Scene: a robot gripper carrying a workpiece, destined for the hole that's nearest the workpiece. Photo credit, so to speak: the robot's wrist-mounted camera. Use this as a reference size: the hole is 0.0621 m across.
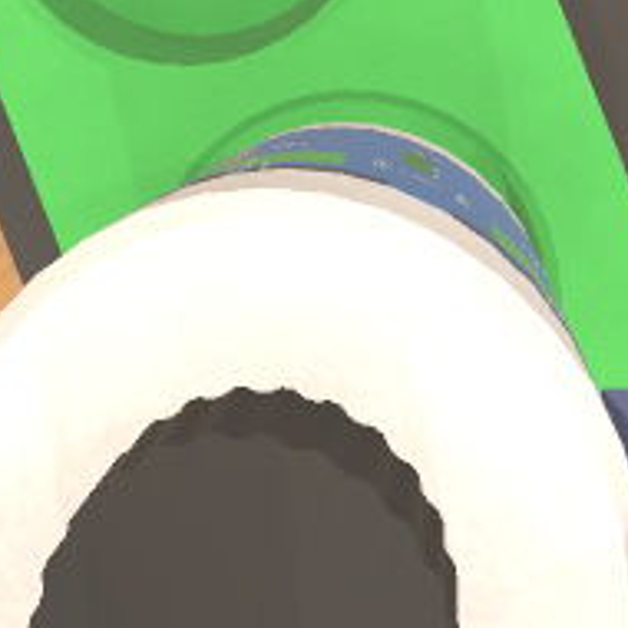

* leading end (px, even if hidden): (348, 327)
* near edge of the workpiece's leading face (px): (327, 136)
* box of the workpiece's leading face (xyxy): [164, 135, 538, 528]
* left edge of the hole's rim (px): (157, 323)
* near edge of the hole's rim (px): (327, 104)
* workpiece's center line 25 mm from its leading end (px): (333, 371)
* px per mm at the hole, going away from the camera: 6.3
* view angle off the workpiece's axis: 13°
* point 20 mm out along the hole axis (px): (358, 351)
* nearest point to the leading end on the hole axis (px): (357, 338)
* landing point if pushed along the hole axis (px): (343, 289)
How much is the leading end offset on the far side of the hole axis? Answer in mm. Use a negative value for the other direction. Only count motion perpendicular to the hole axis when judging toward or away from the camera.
-1.7
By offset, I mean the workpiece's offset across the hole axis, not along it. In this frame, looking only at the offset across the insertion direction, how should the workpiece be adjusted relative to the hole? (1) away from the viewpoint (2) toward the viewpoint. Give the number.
1
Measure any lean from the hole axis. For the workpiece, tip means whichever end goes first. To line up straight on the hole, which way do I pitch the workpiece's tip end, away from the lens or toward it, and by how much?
Toward the lens, 10°
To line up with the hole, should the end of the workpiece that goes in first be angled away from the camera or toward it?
toward
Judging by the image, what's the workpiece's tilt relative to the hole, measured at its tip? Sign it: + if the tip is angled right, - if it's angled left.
5°
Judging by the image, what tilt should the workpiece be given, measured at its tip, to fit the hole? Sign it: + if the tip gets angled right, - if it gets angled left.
-5°
